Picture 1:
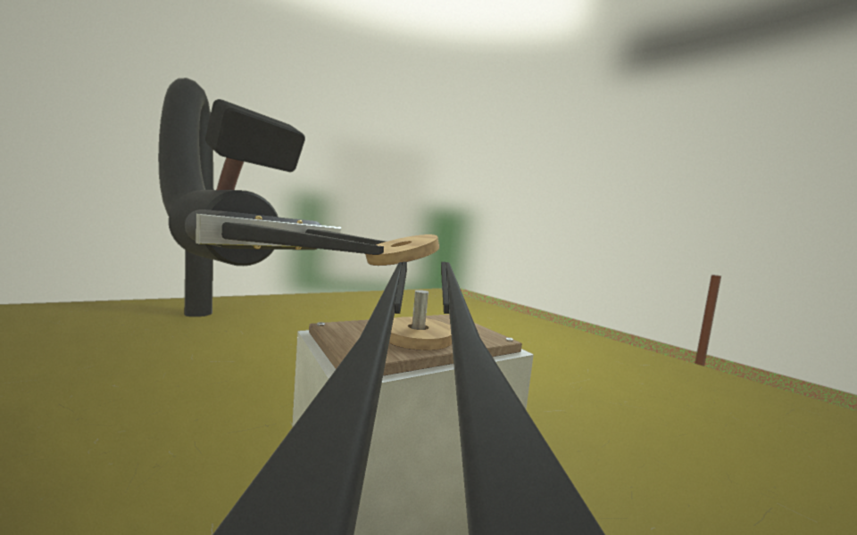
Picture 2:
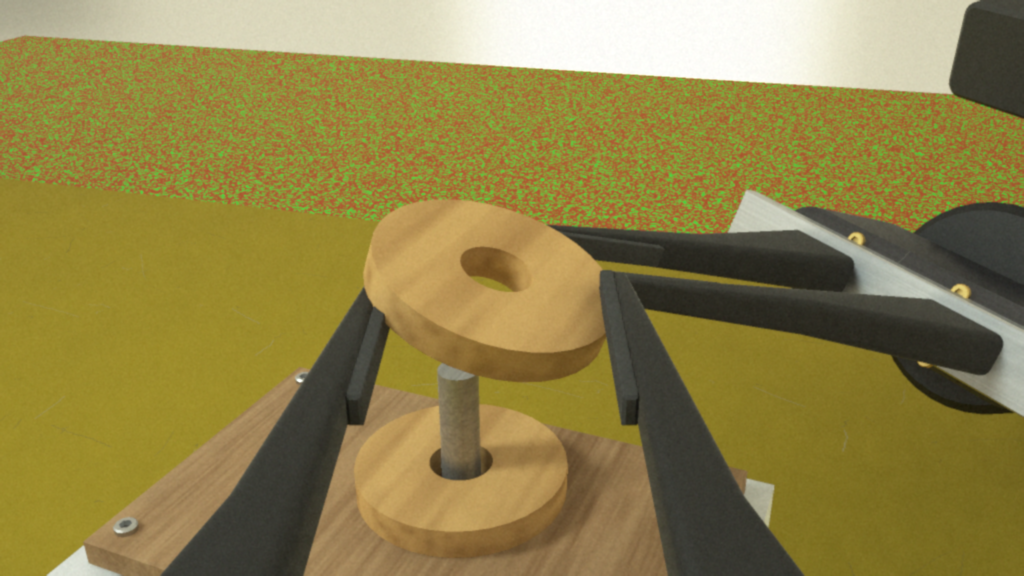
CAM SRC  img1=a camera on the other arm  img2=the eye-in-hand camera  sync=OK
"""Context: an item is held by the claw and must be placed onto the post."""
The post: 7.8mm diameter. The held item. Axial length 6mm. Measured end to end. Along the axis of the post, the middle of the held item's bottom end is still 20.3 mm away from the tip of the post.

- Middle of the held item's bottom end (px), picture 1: [403, 254]
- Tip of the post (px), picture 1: [421, 291]
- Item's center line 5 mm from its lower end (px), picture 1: [401, 246]
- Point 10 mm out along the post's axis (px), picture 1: [423, 274]
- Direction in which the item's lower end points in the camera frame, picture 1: [0.19, 0.95, 0.26]
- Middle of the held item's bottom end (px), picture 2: [486, 298]
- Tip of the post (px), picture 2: [457, 369]
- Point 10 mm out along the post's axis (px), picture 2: [456, 322]
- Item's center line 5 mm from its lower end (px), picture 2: [494, 275]
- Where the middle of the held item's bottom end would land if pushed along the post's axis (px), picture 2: [488, 400]
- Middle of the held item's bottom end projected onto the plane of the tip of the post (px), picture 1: [400, 289]
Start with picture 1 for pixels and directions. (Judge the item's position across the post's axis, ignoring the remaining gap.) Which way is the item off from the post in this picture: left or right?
left
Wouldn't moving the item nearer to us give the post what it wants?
Yes
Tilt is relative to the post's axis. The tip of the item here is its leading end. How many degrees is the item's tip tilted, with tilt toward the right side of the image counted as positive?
17°
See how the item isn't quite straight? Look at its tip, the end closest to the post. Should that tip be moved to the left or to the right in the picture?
Left
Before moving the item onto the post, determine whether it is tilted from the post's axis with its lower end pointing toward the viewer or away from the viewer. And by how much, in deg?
Away, 9 degrees
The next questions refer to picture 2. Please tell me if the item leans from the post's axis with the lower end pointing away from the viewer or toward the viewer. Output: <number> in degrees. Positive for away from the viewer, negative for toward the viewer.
9
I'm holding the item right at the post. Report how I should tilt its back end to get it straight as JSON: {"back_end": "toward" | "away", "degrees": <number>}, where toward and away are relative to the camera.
{"back_end": "away", "degrees": 9}
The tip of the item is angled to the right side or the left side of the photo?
It is angled to the left side.
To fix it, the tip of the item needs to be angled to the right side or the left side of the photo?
It needs to be angled to the right side.
